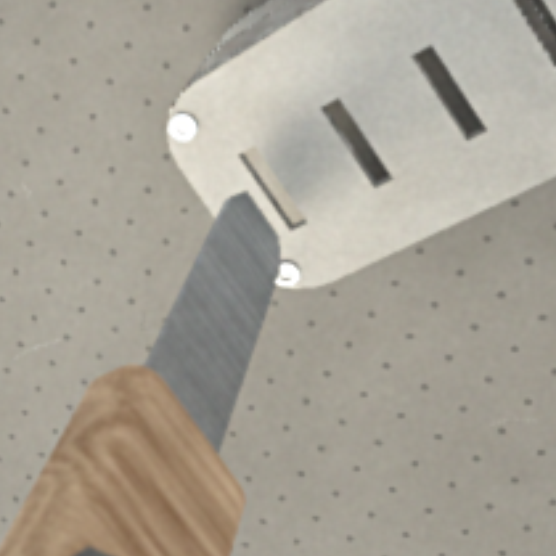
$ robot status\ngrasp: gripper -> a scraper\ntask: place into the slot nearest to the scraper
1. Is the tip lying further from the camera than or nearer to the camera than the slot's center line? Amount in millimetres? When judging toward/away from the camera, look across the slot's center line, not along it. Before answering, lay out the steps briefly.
Tip at (261, 214), slot at (272, 189)
Gap along the axis ≈ 8.0 mm
Pushed straight in, it lands at (268, 196)
Its miss has a component of 8.4 px further from the camera
Scale that way ≈ 5.14 px/mm
Offset = 8.4 / 5.14 = 1.6 mm
=> Further, 1.6 mm
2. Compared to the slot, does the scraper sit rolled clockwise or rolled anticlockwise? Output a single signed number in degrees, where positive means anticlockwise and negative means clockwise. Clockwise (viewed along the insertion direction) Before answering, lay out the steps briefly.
Across its tip, its midline runs from (245, 191) to (277, 237)
Matched to the slot, that would run from (245, 191) to (277, 237)
So it's rolled about 0°
=> 0
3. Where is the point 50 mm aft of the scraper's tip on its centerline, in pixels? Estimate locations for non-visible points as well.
(201, 361)
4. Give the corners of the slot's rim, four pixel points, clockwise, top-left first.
(237, 155), (254, 145), (307, 222), (290, 231)
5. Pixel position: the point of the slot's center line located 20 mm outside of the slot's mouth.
(253, 235)
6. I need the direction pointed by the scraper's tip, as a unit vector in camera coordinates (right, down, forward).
[0.37, -0.42, 0.83]
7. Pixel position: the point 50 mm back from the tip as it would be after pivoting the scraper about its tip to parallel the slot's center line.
(200, 361)
